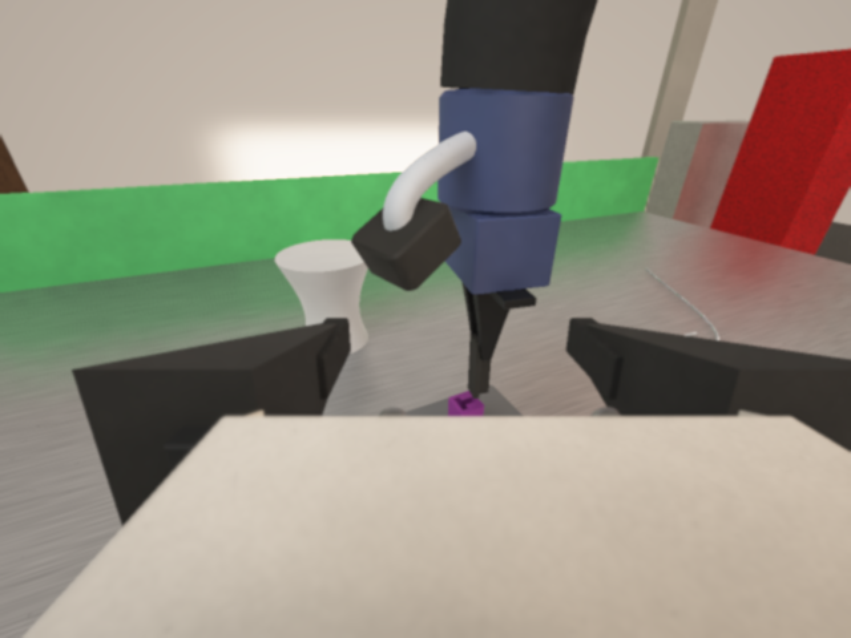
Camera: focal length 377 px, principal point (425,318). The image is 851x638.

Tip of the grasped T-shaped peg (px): (478,392)
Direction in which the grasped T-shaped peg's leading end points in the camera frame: [0.01, 0.89, 0.46]
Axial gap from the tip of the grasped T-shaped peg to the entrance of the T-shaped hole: 4.7 mm
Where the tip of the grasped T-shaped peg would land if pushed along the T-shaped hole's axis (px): (478,397)
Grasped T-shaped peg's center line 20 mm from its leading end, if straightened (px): (480,373)
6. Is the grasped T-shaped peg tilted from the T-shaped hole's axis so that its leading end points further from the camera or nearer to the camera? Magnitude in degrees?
2° nearer
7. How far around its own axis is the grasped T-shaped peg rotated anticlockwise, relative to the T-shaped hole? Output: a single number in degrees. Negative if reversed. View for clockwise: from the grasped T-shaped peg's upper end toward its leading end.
-12
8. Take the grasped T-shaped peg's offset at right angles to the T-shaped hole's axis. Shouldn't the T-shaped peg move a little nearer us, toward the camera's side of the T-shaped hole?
Yes
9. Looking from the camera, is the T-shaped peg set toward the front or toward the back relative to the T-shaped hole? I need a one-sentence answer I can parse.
It is set toward the back.
